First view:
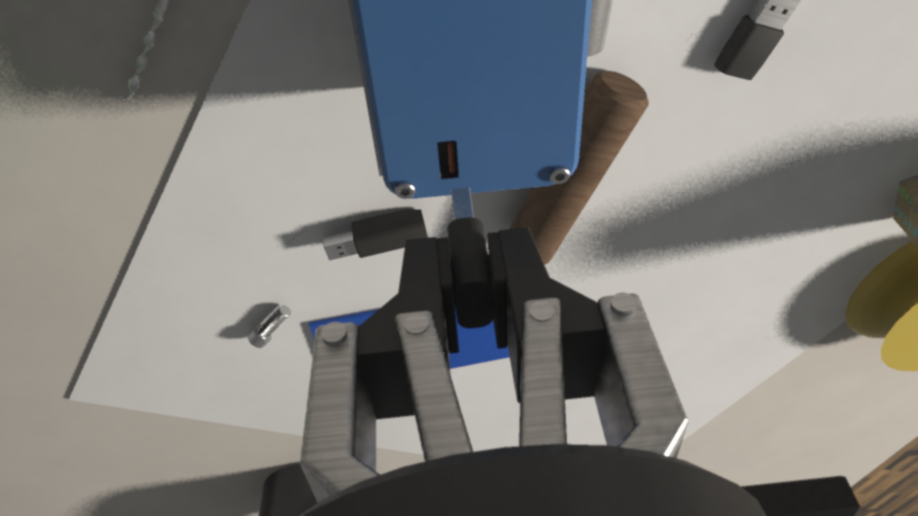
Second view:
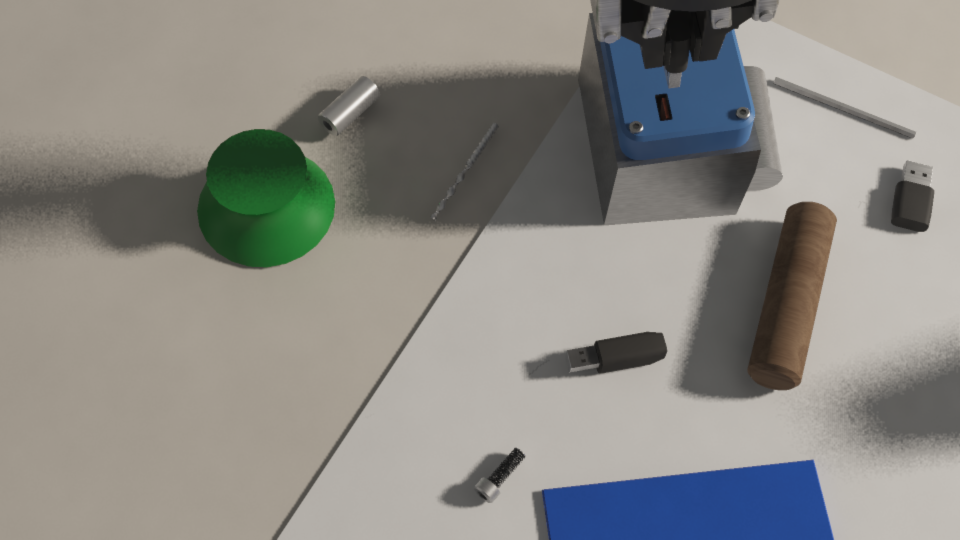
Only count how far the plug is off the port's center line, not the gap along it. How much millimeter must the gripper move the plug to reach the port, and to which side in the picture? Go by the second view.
1.5 mm to the left
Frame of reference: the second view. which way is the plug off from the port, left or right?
right
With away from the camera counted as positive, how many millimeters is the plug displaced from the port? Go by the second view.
1.7 mm
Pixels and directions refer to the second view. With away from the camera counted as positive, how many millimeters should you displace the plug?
-1.7 mm
